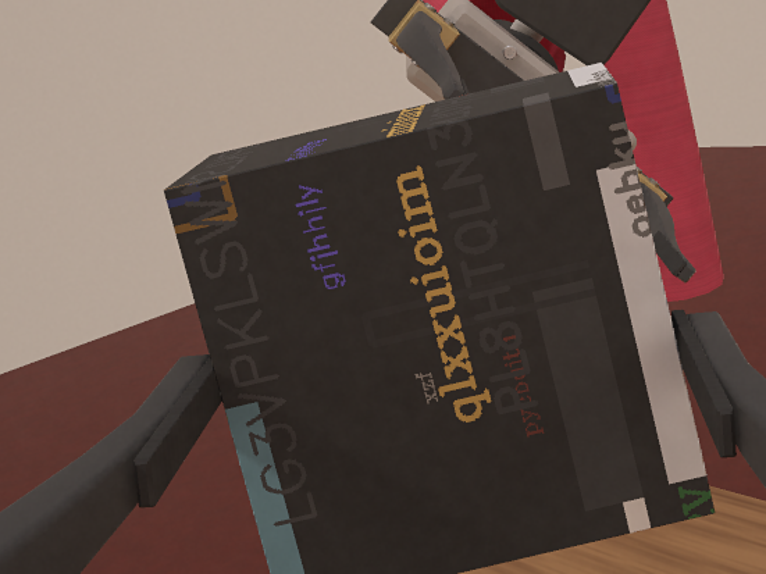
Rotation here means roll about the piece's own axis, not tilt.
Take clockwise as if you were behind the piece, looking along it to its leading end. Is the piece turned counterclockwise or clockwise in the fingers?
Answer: counterclockwise
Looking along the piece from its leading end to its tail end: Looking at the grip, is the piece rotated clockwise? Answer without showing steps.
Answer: yes
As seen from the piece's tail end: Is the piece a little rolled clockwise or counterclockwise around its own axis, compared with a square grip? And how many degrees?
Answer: 9° counterclockwise
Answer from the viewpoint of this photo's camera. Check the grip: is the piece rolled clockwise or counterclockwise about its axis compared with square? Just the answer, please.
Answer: counterclockwise
